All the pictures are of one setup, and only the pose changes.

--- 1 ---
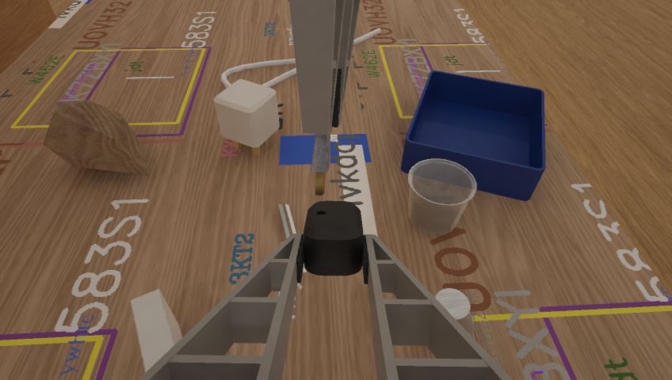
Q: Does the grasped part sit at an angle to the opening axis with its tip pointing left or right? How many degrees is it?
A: Left, 4 deg
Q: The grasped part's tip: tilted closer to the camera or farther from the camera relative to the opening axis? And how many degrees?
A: Farther, 1 deg
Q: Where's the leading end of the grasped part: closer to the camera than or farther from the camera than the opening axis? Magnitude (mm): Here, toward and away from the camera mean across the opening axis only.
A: Farther, 1 mm
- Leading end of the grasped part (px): (318, 193)
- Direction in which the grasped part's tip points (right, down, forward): [-0.08, 0.94, 0.34]

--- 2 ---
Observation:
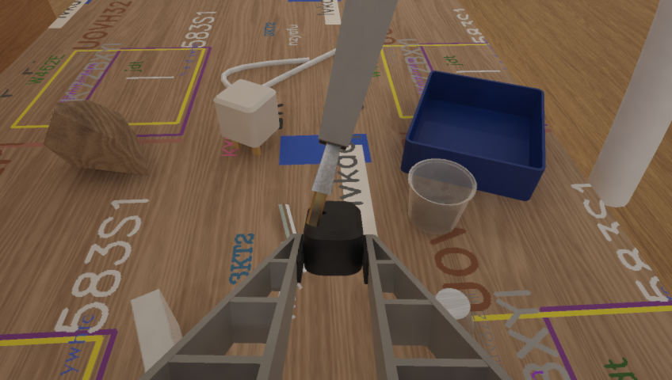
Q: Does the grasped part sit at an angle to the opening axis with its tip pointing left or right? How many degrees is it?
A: Left, 15 deg
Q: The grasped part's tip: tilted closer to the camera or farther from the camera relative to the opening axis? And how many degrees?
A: Closer, 16 deg
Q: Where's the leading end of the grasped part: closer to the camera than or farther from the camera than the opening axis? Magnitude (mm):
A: Closer, 31 mm
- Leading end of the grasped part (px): (312, 224)
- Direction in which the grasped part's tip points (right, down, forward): [-0.26, 0.97, 0.03]

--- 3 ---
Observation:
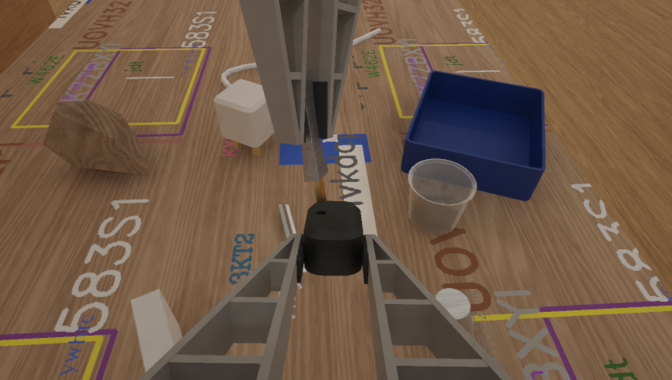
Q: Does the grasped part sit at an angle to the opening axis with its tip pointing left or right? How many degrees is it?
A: Right, 9 deg
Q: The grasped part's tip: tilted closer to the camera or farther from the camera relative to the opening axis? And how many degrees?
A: Farther, 1 deg
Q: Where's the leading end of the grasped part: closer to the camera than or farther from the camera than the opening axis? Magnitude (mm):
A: Farther, 4 mm
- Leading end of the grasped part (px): (321, 201)
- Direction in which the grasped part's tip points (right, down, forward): [0.15, 0.93, 0.33]

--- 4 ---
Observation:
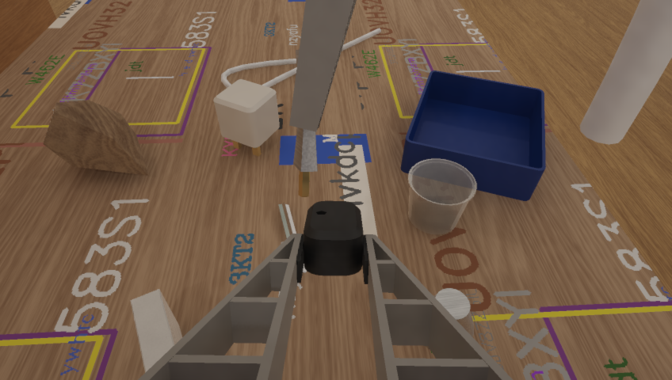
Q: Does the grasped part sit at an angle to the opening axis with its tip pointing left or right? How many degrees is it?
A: Left, 2 deg
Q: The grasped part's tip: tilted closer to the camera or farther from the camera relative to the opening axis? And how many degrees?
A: Closer, 2 deg
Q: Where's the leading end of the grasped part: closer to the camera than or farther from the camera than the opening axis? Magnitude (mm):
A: Closer, 6 mm
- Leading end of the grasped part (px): (304, 195)
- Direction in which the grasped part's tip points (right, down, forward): [-0.05, 0.96, 0.29]

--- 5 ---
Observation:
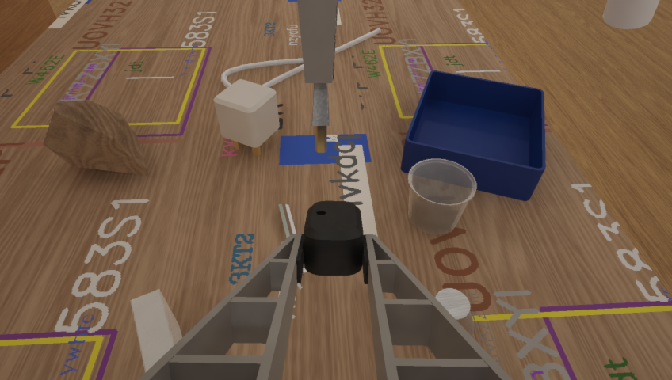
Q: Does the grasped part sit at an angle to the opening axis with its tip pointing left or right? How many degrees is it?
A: 0 deg
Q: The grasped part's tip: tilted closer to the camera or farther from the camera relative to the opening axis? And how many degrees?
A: 0 deg
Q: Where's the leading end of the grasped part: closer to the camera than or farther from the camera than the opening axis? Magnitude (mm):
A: 0 mm
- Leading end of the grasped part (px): (321, 151)
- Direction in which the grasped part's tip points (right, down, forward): [-0.01, 0.95, 0.32]

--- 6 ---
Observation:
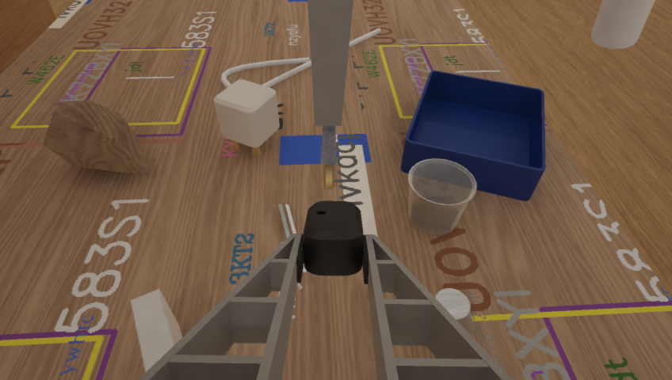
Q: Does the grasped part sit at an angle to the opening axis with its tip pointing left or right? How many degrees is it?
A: 0 deg
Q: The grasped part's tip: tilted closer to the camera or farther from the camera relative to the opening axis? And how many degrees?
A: 0 deg
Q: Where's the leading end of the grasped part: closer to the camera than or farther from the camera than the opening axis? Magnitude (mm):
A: 0 mm
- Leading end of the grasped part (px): (328, 187)
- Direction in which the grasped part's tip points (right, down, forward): [-0.01, 0.95, 0.32]

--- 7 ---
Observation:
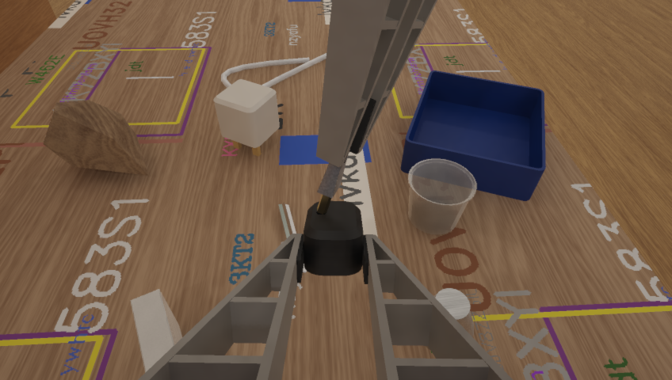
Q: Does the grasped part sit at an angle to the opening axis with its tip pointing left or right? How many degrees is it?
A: Left, 16 deg
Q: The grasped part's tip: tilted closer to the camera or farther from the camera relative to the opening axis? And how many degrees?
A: Farther, 12 deg
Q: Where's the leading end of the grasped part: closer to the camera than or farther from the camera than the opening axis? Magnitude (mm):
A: Closer, 1 mm
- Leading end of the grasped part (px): (321, 211)
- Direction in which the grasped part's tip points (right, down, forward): [-0.29, 0.83, 0.48]

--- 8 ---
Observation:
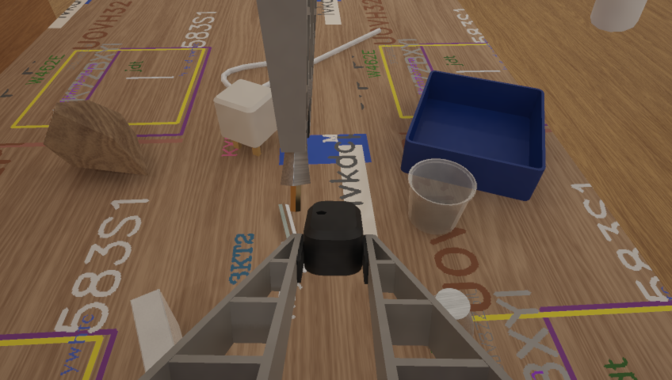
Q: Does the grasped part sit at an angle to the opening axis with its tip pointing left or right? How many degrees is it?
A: Left, 2 deg
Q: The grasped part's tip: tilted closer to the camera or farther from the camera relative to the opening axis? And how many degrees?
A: Closer, 11 deg
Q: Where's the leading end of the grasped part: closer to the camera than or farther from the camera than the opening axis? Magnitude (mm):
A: Farther, 1 mm
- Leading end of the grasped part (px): (295, 211)
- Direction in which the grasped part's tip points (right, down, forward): [-0.03, 0.99, 0.13]
